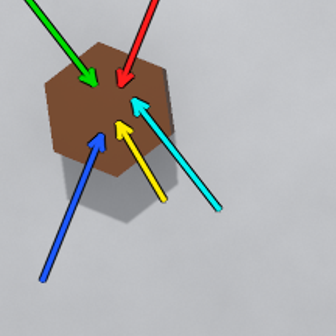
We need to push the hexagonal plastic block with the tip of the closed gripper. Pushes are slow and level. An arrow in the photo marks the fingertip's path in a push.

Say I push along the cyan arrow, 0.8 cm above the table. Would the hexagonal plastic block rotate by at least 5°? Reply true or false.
true
